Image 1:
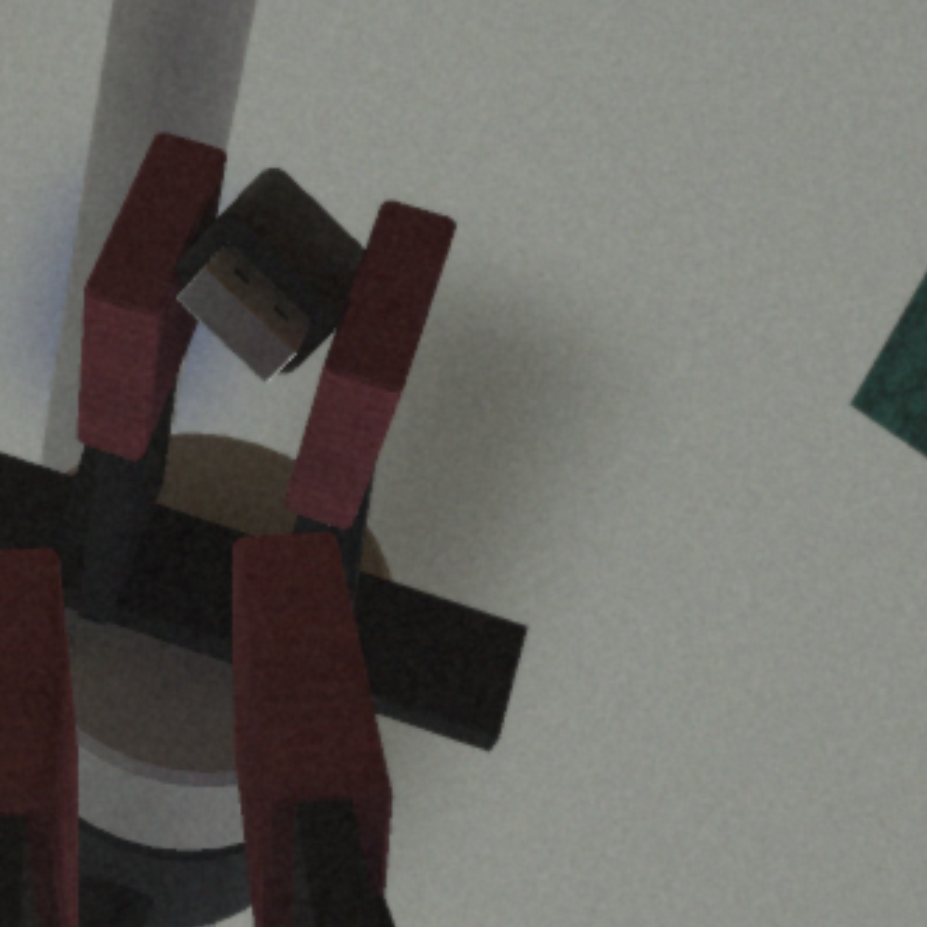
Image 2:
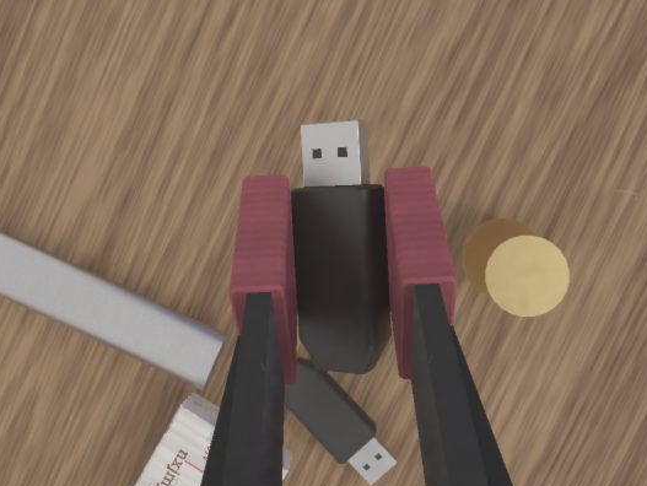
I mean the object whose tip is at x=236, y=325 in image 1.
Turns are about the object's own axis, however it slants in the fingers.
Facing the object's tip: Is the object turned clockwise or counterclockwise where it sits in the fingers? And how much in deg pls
clockwise, 27°
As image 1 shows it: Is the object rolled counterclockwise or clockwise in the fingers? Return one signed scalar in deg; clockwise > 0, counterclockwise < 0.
27
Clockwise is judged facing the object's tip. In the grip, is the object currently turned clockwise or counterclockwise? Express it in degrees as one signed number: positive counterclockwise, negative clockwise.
-27
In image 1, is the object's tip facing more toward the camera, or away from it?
toward
